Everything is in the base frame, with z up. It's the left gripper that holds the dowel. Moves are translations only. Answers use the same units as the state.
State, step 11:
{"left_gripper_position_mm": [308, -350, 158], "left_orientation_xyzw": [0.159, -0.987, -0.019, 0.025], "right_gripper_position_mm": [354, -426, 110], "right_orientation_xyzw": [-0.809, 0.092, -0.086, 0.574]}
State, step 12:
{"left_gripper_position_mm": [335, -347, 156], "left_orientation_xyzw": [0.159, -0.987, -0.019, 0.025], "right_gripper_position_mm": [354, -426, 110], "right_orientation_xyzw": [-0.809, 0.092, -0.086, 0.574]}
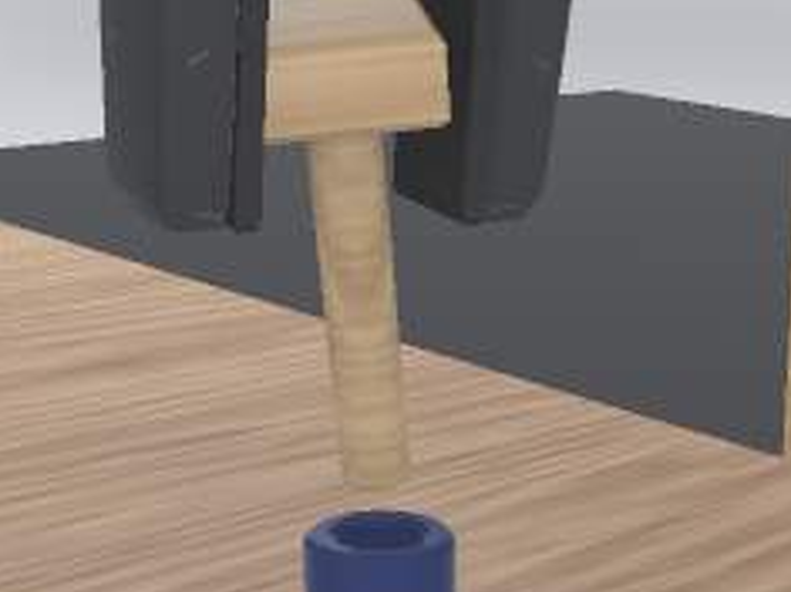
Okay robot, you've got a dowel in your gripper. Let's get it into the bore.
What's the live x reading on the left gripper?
335
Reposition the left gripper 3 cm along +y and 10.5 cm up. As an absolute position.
[335, -317, 261]
